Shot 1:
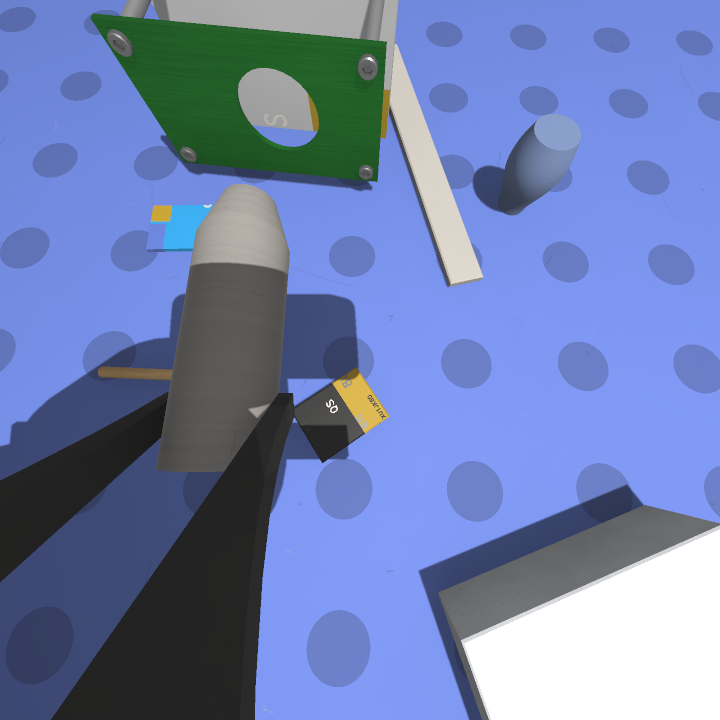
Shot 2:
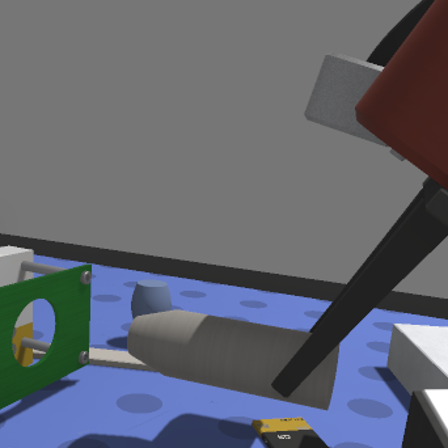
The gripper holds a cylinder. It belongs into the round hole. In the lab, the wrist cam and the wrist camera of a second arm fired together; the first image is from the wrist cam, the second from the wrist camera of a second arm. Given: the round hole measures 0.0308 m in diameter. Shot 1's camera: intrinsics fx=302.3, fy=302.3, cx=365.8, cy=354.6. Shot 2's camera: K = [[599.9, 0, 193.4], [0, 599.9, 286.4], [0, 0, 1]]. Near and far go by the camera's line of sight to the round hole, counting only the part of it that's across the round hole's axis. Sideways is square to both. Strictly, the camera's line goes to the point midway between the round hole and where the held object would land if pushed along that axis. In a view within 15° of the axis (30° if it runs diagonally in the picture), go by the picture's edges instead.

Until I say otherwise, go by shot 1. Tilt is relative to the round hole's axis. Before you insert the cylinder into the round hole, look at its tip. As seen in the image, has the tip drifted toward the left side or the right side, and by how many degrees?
The left side, 5 degrees
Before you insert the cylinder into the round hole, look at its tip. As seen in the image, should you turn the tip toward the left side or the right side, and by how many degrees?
The right side, 5 degrees
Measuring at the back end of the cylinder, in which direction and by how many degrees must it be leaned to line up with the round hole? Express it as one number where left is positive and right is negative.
+5°
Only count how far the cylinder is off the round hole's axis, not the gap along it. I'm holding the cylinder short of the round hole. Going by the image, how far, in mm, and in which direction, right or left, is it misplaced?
2.3 mm, left
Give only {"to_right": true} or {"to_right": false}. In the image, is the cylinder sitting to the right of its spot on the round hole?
{"to_right": false}
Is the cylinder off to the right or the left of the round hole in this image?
The left
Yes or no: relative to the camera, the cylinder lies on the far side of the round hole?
No
